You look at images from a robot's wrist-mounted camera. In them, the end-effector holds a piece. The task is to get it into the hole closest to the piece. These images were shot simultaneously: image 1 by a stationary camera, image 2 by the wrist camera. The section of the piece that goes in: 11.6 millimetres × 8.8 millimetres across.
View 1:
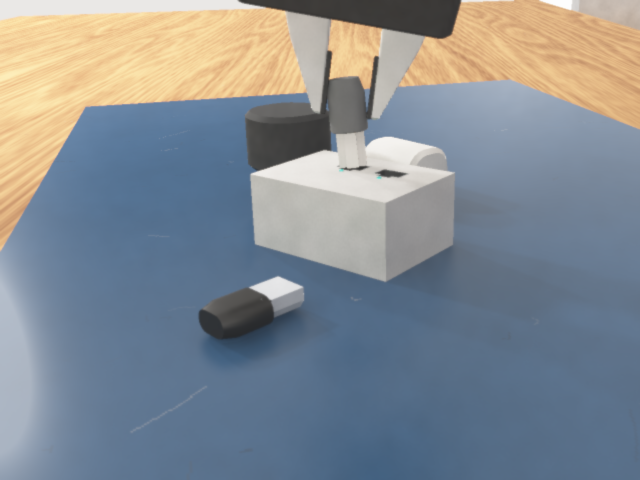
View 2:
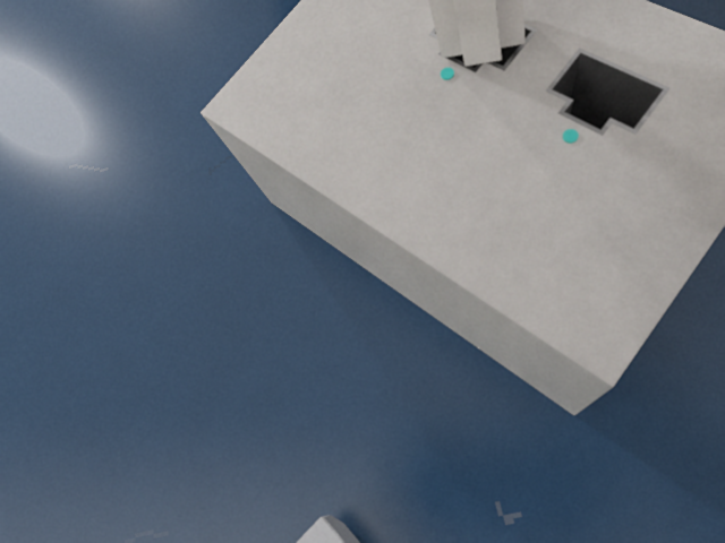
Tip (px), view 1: [353, 165]
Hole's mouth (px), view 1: [353, 166]
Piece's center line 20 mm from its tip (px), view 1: [348, 118]
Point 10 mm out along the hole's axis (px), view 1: [353, 143]
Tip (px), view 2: [481, 34]
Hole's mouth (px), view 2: [482, 32]
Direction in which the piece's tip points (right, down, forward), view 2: [0.28, 0.38, 0.88]
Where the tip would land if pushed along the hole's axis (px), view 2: [481, 38]
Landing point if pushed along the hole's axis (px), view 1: [353, 167]

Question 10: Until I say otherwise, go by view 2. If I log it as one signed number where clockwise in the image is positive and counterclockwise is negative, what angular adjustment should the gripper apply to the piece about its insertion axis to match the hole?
37°

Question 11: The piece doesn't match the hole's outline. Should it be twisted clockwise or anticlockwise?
clockwise

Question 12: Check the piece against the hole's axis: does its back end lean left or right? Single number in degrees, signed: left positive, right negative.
5

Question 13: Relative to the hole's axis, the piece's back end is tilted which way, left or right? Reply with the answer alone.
Left

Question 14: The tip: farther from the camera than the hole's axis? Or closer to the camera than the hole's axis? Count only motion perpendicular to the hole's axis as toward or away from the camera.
Closer

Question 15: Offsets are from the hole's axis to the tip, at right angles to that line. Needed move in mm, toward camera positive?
-1.1 mm

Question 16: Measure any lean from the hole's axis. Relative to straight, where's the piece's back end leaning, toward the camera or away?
It's leaning away from the camera.

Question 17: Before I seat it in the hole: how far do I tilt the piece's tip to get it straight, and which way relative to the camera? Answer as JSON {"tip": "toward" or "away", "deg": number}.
{"tip": "away", "deg": 3}
